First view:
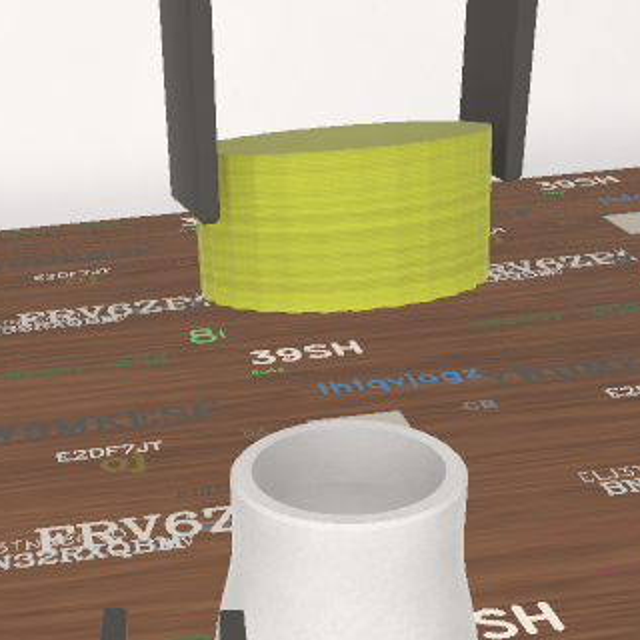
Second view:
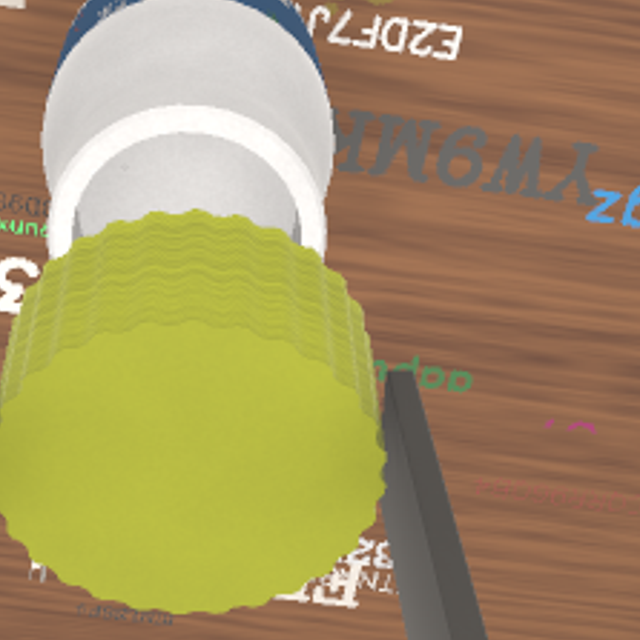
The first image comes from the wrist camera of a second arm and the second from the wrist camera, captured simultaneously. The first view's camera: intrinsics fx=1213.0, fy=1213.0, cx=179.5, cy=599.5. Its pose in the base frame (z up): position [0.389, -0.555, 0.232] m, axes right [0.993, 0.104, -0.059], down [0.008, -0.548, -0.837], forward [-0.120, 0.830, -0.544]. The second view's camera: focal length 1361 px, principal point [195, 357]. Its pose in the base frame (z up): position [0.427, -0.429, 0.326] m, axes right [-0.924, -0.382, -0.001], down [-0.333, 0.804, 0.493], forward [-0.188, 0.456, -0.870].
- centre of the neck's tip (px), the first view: [347, 468]
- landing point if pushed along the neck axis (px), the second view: [190, 252]

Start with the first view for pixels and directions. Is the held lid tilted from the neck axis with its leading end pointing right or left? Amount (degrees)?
right, 2 degrees
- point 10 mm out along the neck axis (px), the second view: [186, 267]
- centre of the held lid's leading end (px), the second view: [189, 362]
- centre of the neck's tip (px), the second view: [186, 240]
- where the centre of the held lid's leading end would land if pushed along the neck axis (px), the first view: [340, 463]
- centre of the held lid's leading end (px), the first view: [342, 281]
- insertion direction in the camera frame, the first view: [0.06, 0.84, 0.54]
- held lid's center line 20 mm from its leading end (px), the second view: [186, 457]

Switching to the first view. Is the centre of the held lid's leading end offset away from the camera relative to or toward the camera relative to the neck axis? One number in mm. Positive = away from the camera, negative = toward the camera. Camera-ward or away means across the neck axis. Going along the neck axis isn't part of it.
1.7

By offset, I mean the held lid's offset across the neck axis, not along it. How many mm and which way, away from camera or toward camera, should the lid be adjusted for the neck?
1.7 mm toward the camera.
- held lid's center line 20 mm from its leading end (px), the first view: [339, 164]
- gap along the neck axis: 36.3 mm
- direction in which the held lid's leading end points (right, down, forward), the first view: [0.08, 0.90, 0.42]

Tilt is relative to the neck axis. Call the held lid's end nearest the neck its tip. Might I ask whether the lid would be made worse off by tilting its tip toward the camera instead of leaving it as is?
Yes
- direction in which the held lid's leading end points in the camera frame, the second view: [0.02, -0.61, 0.79]
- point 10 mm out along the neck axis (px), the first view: [348, 420]

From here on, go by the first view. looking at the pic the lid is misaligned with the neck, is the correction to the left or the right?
to the right
